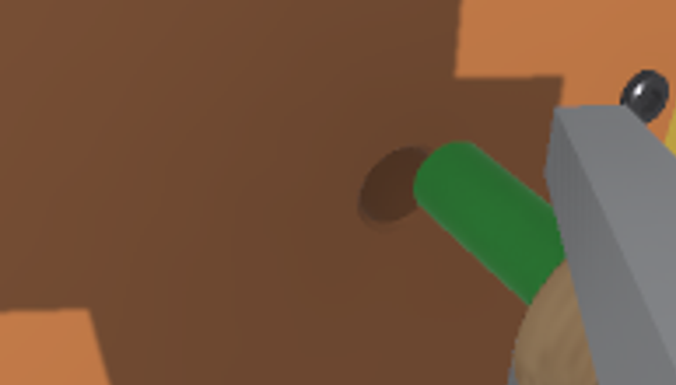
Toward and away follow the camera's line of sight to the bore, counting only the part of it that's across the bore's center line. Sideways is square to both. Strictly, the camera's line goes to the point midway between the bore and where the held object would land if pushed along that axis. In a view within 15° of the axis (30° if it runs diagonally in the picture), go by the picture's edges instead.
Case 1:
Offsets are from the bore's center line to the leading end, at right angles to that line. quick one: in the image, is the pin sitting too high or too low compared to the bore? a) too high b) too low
a
